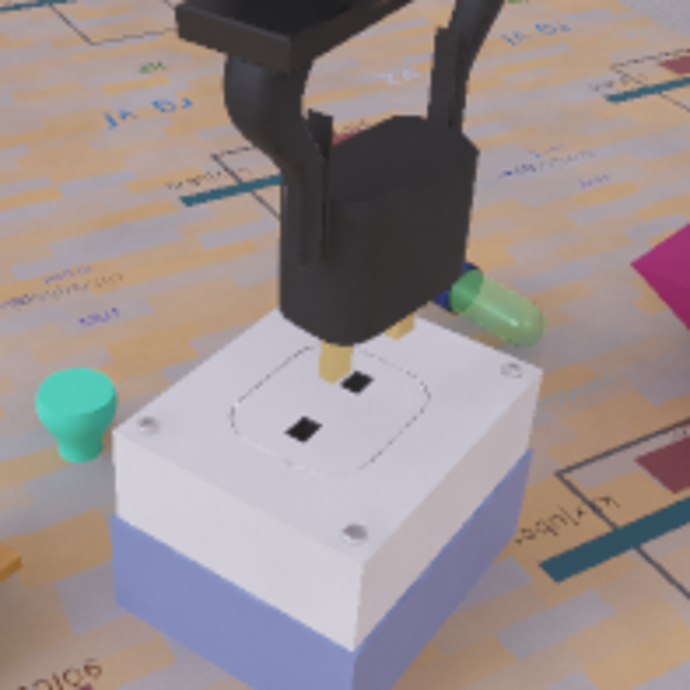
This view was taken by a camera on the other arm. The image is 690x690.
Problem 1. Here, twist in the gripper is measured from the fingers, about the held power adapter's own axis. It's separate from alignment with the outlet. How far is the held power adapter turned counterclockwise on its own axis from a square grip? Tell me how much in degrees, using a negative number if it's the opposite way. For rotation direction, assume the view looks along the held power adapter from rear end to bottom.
-7
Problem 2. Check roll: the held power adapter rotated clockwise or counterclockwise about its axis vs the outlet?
clockwise
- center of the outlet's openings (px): (331, 405)
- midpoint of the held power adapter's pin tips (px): (367, 354)
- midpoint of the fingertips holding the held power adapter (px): (377, 203)
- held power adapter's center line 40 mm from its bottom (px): (379, 196)
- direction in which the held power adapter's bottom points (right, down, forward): [-0.03, 0.80, 0.60]
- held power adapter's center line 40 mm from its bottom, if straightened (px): (383, 195)
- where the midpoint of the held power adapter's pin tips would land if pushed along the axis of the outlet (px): (362, 408)
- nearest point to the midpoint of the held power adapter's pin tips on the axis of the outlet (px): (335, 350)
